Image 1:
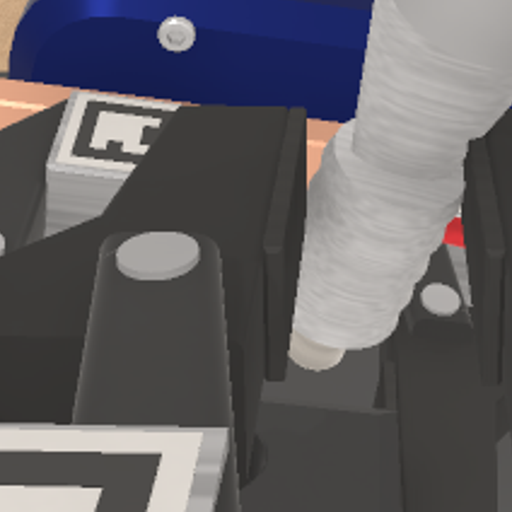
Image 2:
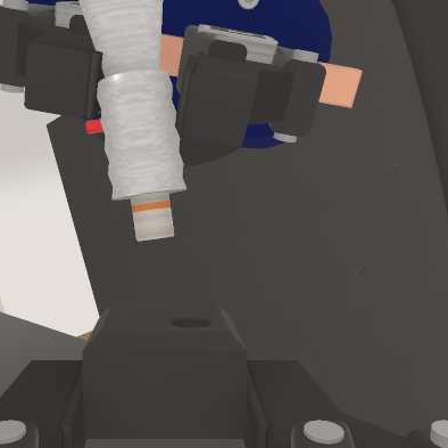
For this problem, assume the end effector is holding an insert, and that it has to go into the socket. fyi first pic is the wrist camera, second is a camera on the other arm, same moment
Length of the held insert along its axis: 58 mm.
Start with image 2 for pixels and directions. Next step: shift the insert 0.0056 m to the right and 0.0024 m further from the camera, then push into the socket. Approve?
Not yet. Swing the insert's back end 8° to the right and 4° nearer to the camera, pivoting on its tip. Then make that move, and guide it straight in.
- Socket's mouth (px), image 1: (229, 452)
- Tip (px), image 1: (312, 341)
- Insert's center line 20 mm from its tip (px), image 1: (383, 194)
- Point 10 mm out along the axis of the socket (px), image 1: (241, 383)
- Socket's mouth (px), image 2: (190, 322)
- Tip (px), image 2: (155, 238)
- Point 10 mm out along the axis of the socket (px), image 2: (191, 260)
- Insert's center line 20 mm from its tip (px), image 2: (136, 106)
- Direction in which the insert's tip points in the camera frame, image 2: [0.14, 0.99, 0.08]
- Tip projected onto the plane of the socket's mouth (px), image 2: (155, 325)
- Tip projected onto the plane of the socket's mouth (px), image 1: (290, 437)
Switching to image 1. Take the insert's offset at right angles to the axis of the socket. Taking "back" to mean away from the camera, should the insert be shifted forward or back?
forward
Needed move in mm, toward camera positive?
2.9 mm
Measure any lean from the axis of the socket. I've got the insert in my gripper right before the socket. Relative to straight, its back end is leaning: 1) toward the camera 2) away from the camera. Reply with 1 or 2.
1
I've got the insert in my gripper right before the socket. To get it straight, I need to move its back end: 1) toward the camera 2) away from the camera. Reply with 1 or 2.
2
